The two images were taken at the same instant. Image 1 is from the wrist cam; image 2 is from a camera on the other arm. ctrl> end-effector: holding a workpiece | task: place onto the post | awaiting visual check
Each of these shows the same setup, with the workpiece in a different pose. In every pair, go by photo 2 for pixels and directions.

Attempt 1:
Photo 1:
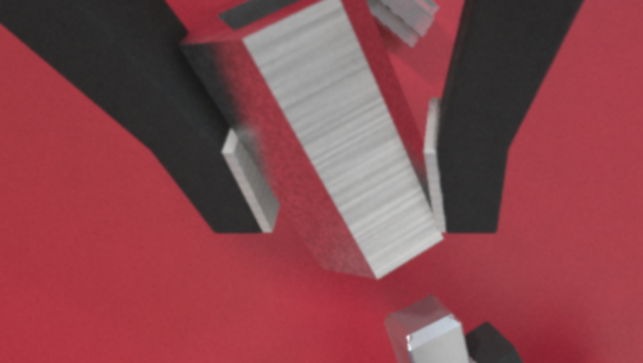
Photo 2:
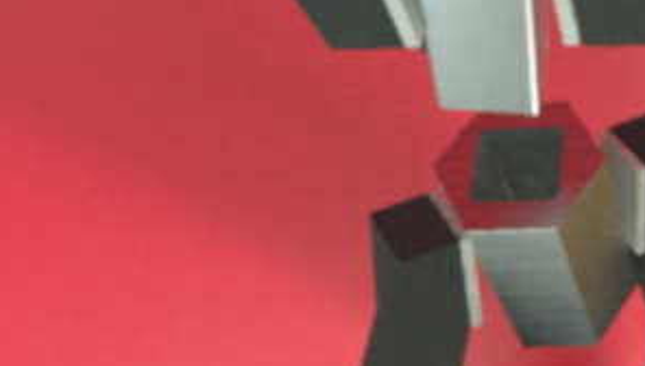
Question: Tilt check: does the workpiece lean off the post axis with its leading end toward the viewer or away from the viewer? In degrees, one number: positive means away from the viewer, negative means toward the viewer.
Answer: 2
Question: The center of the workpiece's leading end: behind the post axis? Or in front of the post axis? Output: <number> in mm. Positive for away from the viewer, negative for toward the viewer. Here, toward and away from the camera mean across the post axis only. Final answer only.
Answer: 0.3
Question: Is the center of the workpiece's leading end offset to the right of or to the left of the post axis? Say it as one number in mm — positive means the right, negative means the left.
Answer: 1.8
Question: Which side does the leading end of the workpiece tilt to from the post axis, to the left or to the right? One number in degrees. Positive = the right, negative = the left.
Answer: -9
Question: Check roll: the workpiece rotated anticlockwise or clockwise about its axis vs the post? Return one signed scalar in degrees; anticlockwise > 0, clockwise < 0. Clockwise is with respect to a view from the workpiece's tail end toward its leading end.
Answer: -1
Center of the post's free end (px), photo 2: (496, 81)
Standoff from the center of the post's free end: 20.7 mm

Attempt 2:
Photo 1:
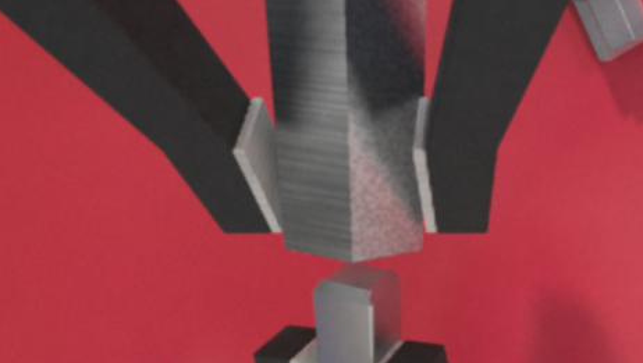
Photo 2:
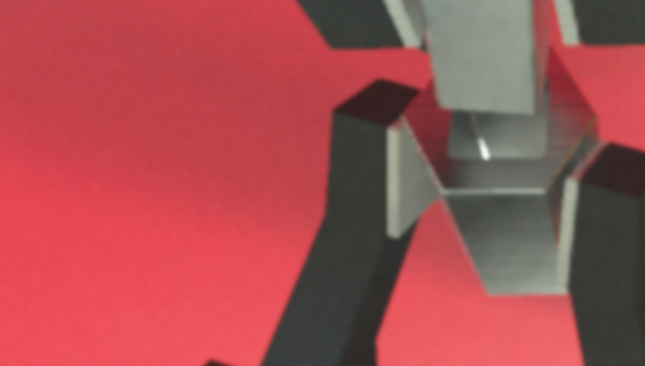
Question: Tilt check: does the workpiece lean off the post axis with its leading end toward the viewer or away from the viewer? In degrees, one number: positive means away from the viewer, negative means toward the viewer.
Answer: -6
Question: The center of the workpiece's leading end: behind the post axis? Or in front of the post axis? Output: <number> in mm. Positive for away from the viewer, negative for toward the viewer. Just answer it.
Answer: 0.0
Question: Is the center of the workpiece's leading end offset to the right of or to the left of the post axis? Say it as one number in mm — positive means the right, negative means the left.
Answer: -0.1
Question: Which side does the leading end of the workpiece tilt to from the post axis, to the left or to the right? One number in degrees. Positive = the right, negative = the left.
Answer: -4
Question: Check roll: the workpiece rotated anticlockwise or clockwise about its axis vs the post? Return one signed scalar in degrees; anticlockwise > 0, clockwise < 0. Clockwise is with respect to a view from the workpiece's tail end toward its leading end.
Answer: -3
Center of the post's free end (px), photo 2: (496, 81)
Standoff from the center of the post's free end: 7.6 mm

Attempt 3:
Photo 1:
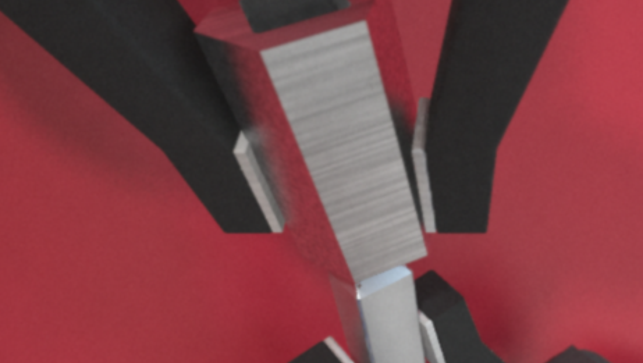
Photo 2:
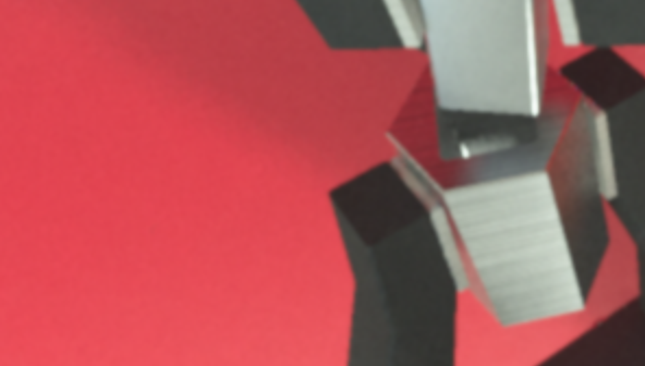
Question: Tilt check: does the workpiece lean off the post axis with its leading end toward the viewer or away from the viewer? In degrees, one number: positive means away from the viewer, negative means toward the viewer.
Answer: 2
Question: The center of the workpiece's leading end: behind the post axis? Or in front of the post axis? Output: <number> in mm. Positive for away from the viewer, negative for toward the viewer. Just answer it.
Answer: -0.1
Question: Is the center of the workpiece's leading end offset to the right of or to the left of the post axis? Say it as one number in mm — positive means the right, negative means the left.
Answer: -2.0
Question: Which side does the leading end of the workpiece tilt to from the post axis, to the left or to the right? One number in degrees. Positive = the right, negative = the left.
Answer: -7
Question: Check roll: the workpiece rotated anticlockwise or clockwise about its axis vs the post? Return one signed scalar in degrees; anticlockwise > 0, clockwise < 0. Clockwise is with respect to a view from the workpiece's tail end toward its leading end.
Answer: -14
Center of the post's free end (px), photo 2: (496, 81)
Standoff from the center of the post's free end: 6.6 mm
